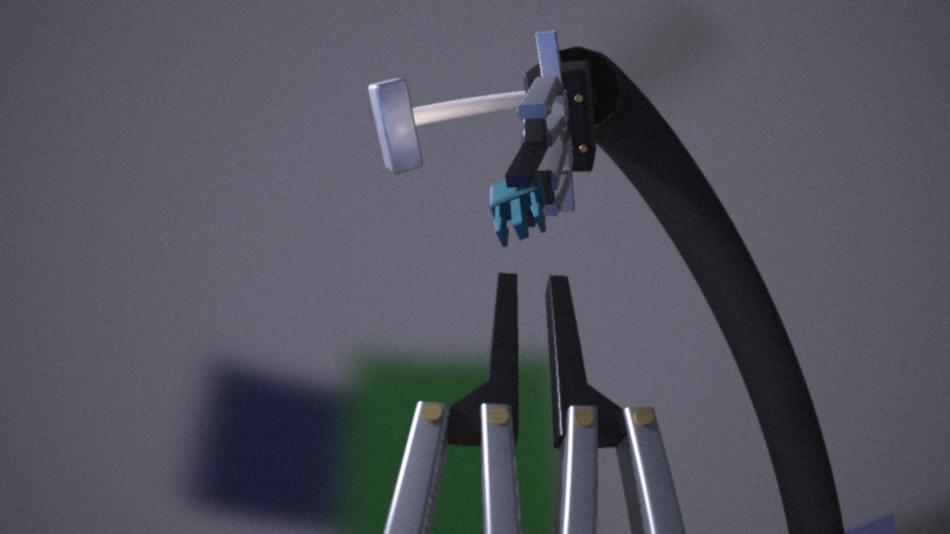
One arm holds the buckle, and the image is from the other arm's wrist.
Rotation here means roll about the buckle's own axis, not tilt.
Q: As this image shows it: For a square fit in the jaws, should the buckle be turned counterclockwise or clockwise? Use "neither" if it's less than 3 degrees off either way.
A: Clockwise

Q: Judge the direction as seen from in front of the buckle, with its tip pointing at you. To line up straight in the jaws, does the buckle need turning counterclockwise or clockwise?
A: Clockwise

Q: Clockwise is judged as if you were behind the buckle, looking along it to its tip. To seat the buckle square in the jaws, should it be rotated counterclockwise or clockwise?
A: Counterclockwise

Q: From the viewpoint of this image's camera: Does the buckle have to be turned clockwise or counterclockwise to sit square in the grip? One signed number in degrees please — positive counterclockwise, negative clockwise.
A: -15.4
